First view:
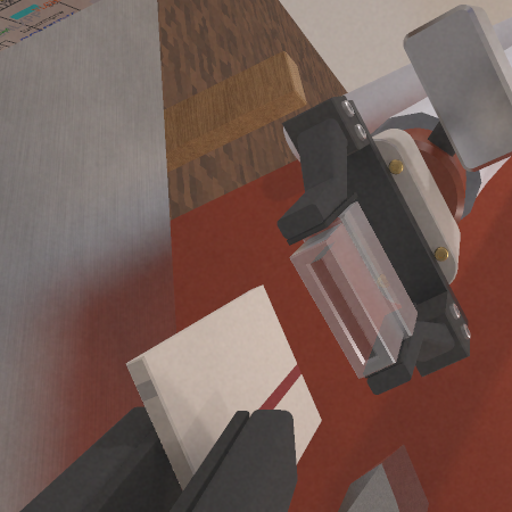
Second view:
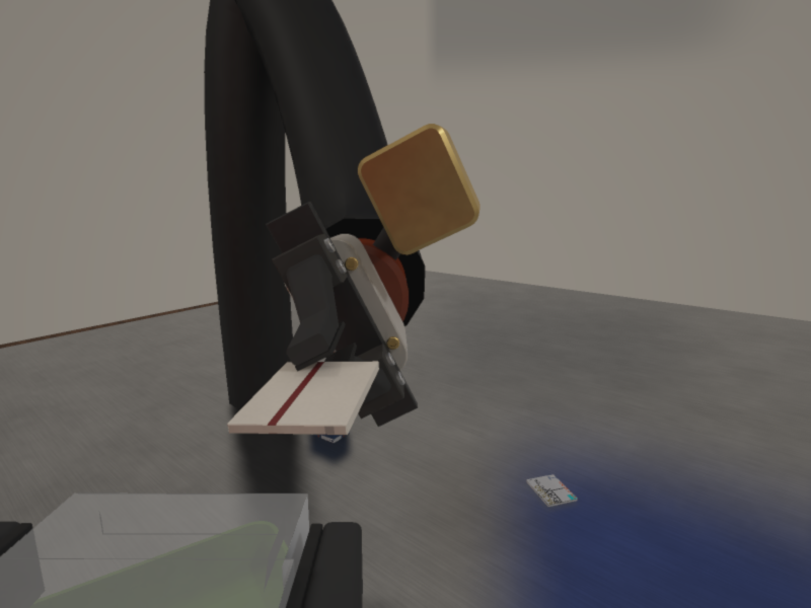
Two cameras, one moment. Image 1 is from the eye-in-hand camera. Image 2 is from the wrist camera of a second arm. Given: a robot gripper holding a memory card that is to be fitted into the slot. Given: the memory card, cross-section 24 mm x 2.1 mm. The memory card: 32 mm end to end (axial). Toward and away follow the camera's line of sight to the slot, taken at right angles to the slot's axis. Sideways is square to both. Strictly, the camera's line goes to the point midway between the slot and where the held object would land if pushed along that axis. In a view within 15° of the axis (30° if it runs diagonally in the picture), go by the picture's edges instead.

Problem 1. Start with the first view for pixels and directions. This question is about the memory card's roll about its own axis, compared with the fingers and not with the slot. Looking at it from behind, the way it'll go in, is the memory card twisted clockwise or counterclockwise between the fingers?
counterclockwise
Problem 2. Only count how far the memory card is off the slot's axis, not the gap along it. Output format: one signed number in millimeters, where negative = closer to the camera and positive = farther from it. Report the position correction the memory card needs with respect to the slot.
3.0
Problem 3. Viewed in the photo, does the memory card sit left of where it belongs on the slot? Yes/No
Yes
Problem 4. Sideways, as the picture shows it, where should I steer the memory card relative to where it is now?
Further right
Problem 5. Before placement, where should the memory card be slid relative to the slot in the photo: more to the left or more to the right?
It should be slid more to the right.
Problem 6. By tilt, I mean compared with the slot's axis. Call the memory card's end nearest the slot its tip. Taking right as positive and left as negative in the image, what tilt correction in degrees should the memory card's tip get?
-4°
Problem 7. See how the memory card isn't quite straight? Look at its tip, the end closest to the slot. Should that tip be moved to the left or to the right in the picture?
Left
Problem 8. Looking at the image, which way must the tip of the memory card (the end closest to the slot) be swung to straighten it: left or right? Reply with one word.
left
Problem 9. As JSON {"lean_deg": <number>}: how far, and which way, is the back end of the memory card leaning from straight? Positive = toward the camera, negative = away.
{"lean_deg": 7}
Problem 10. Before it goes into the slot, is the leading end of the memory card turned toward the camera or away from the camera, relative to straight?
away
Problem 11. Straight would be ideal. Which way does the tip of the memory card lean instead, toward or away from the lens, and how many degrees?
Away from the lens, 7°
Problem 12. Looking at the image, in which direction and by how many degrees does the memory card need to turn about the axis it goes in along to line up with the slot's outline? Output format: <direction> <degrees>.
counterclockwise 3
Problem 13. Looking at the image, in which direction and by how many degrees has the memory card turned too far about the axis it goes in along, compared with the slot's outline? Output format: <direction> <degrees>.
clockwise 3
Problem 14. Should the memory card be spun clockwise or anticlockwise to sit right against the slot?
anticlockwise
